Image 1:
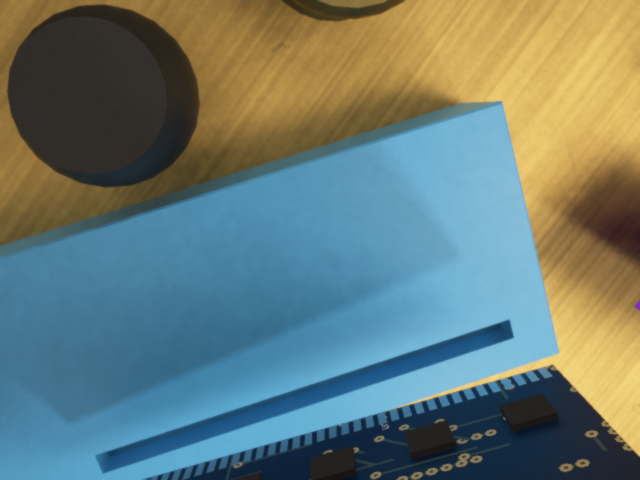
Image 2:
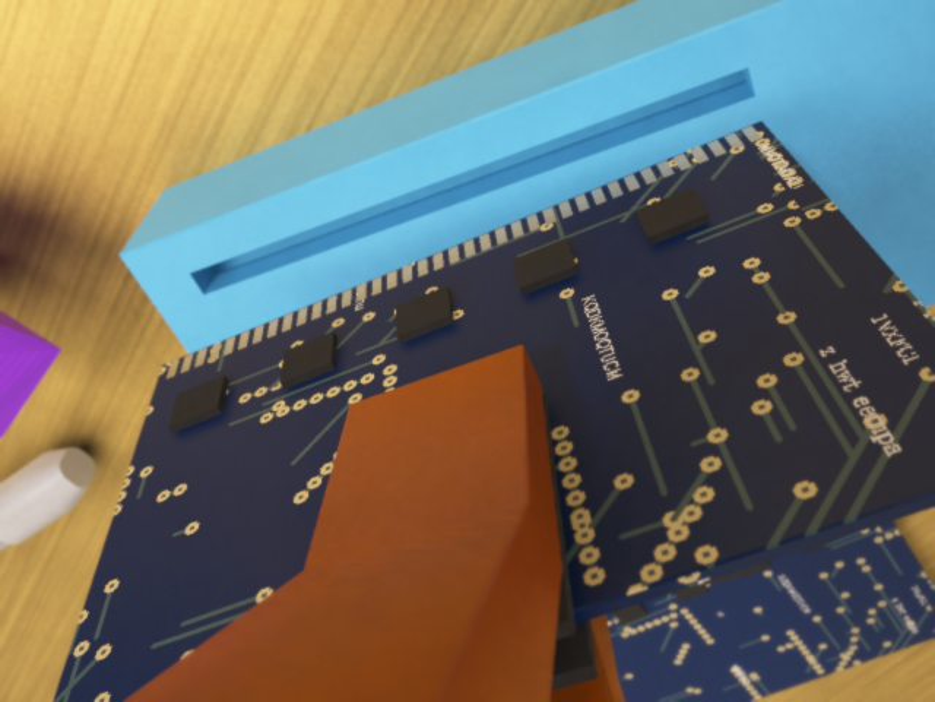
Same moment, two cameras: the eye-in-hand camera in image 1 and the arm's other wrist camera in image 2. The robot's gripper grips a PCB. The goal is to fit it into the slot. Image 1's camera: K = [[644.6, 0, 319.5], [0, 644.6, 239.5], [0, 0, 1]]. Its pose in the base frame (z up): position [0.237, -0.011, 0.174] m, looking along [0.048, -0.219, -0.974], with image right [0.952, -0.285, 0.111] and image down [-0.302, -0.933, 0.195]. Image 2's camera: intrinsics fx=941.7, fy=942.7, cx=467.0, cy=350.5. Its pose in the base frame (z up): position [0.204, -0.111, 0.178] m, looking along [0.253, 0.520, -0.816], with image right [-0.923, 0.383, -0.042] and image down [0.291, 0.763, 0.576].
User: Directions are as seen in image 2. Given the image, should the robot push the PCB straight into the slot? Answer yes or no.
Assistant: No. Swing the PCB's rear end 7° left, pivoting on its leading end. Then push it straight in.
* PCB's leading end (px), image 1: (316, 434)
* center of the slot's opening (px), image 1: (308, 395)
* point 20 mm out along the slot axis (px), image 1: (320, 451)
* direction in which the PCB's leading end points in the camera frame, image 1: [0.00, -0.19, 0.98]
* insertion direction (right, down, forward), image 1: [-0.11, -0.19, 0.97]
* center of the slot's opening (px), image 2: (451, 191)
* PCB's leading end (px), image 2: (447, 254)
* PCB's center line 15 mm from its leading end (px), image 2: (454, 323)
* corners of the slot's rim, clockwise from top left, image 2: (189, 273), (748, 67), (755, 96), (203, 295)
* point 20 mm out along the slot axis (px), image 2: (442, 266)
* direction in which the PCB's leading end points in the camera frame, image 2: [-0.07, -0.57, 0.82]
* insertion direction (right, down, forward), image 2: [0.04, -0.58, 0.82]
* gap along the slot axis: 16 mm
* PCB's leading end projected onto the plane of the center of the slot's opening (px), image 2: (454, 195)
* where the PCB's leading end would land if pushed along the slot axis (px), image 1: (307, 392)
